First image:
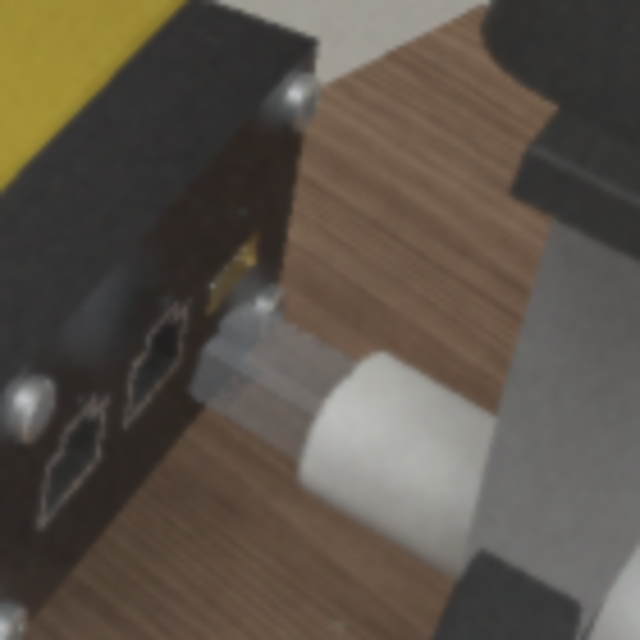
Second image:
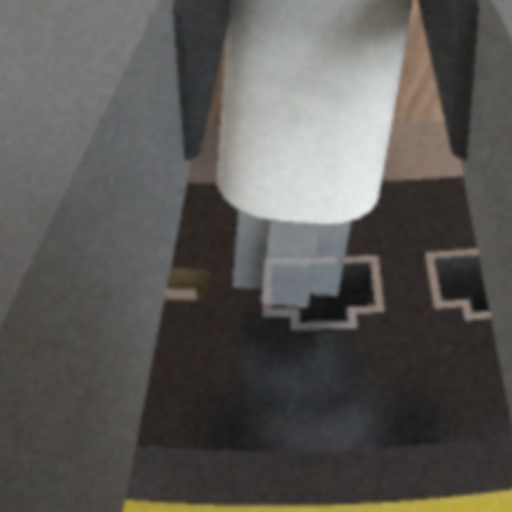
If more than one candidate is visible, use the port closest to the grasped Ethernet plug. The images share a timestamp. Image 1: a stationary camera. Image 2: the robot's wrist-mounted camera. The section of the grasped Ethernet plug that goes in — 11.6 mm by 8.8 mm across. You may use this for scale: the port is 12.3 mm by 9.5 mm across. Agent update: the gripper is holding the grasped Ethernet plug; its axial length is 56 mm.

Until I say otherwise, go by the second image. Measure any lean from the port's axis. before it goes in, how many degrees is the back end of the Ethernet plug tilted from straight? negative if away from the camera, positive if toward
-5°

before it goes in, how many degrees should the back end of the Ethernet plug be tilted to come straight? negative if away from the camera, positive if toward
+5°

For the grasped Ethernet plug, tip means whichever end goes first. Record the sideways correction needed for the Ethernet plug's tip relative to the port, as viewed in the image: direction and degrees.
Right, 6°

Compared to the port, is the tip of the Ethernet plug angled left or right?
Left.

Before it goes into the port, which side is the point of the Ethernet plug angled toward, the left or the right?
It's angled toward the left.

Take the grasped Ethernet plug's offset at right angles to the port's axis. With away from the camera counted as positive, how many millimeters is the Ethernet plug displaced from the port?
-2 mm

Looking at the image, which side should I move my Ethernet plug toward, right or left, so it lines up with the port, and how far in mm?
Right, 4 mm

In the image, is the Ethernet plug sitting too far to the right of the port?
No

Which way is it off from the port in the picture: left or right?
Left
